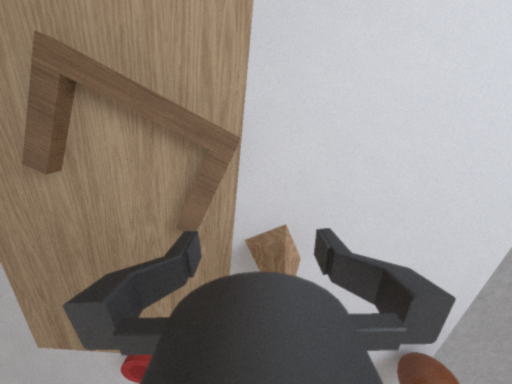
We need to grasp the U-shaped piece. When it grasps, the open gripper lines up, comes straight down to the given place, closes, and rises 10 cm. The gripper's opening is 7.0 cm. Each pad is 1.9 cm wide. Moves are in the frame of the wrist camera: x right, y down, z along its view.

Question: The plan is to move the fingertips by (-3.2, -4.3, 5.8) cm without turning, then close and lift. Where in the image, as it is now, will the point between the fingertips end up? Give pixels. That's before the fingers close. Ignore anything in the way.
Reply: (222, 178)

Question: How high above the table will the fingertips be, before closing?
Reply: 0.7 cm

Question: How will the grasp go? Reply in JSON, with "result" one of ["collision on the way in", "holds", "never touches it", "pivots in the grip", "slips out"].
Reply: {"result": "holds"}
